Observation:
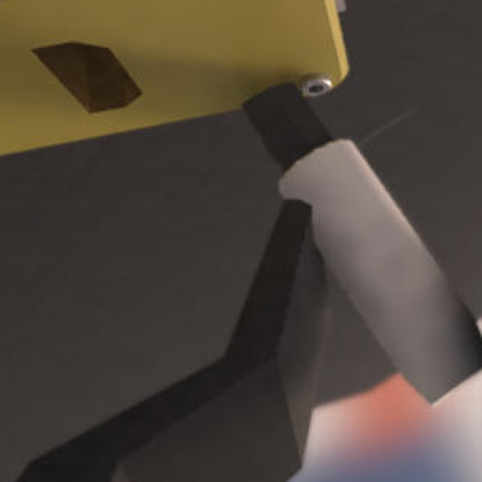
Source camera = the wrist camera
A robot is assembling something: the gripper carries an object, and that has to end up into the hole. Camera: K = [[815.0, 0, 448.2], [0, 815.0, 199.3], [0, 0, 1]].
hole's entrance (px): (94, 78)
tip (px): (276, 112)
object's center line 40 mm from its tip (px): (422, 326)
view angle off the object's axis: 66°
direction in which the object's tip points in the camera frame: [-0.57, -0.79, 0.22]
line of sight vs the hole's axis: 59°
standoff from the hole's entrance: 3 mm
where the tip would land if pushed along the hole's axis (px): (274, 95)

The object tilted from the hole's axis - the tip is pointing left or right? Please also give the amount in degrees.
left, 22°

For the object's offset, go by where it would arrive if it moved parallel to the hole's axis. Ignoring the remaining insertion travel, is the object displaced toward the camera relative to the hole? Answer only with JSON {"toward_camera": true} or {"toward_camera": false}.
{"toward_camera": false}

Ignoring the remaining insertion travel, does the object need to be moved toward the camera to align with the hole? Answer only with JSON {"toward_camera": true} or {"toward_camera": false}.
{"toward_camera": true}

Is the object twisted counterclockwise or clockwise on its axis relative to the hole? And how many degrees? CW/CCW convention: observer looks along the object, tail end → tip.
counterclockwise, 1°

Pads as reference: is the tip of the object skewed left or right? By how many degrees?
left, 35°
